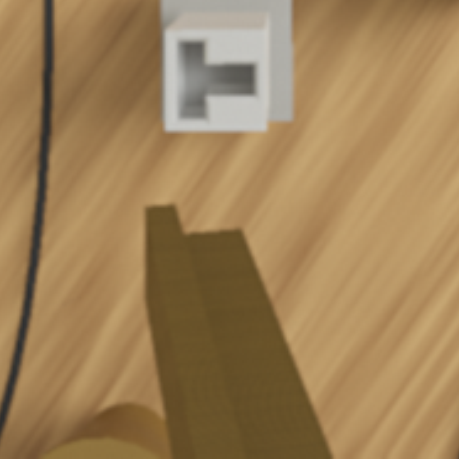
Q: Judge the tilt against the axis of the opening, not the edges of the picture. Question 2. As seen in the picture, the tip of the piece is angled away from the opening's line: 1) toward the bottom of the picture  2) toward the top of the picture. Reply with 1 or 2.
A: 2
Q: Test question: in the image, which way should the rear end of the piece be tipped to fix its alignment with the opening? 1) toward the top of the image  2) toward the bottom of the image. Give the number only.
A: 1
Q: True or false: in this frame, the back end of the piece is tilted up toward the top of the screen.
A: False
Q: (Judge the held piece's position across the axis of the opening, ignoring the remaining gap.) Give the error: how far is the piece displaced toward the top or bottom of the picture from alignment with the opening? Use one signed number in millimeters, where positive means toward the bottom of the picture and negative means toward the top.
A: +21 mm
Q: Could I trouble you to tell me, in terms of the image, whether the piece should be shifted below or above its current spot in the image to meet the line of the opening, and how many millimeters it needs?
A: Above, 21 mm
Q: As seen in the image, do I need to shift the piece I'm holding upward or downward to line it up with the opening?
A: upward
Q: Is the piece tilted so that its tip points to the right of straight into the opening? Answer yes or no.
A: no
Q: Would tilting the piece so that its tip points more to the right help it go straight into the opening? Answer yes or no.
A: yes
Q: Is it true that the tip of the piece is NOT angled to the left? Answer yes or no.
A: no
